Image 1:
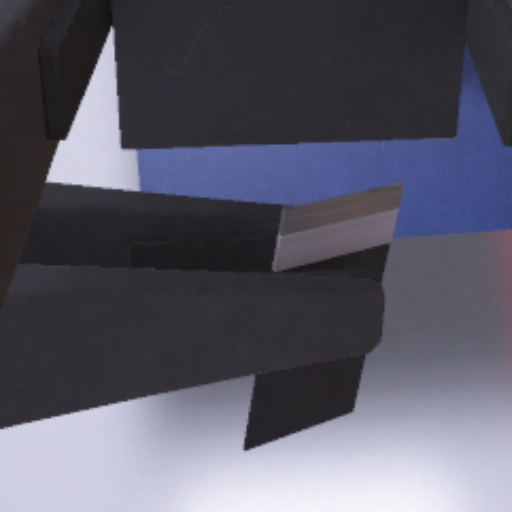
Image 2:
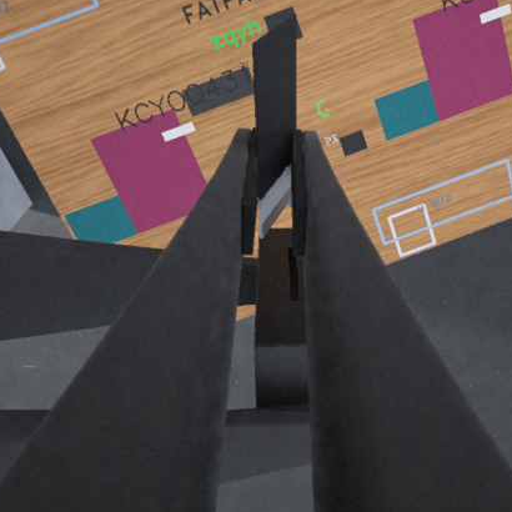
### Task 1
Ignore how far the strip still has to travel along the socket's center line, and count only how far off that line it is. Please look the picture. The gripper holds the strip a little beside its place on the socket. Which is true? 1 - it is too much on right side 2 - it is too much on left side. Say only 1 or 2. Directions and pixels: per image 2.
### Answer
2
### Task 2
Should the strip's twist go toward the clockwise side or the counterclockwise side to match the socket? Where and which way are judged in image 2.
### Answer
counterclockwise
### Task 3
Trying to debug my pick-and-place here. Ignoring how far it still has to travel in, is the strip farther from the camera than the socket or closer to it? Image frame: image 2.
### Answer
Farther
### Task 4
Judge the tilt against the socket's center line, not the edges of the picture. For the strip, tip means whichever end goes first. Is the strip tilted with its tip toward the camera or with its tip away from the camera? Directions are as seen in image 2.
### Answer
It's tilted 7° with its tip away from the camera.
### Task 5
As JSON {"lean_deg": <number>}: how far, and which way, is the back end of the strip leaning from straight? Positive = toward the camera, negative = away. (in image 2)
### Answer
{"lean_deg": 7}
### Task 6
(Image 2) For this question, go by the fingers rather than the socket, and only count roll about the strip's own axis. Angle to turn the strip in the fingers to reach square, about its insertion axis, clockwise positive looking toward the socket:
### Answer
-23°
